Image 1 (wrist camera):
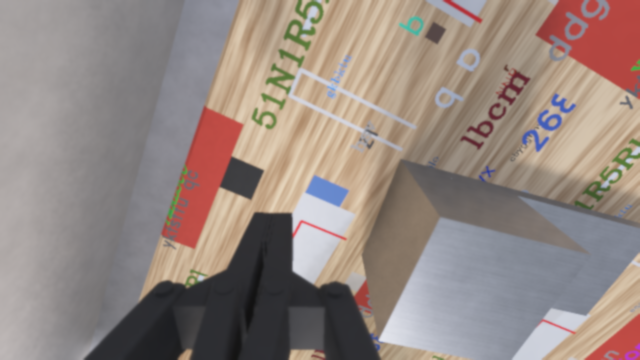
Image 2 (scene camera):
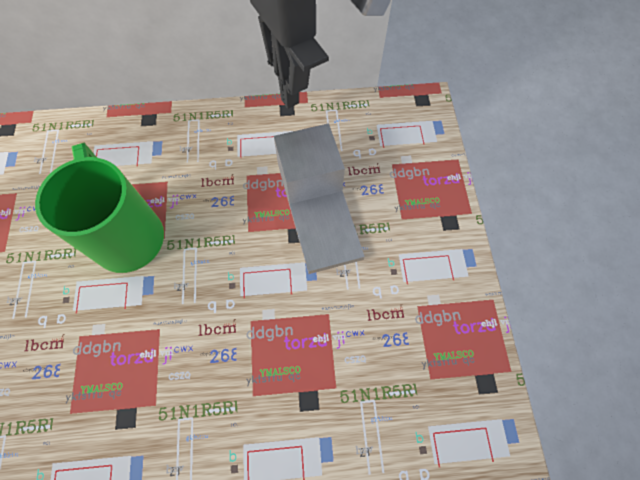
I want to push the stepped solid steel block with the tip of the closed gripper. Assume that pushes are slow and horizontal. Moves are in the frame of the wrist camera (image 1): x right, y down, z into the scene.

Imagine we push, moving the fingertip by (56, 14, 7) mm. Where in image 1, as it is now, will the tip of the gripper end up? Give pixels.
(413, 261)

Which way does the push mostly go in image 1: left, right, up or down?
right

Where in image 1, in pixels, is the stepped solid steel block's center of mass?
(472, 255)

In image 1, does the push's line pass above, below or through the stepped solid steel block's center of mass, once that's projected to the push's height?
Through it

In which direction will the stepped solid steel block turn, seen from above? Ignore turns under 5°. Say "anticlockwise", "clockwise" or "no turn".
no turn

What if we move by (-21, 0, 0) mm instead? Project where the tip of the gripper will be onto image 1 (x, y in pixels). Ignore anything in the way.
(218, 229)

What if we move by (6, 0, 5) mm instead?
(290, 227)

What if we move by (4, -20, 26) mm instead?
(291, 177)

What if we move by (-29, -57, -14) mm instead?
(184, 68)

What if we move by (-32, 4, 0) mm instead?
(190, 240)
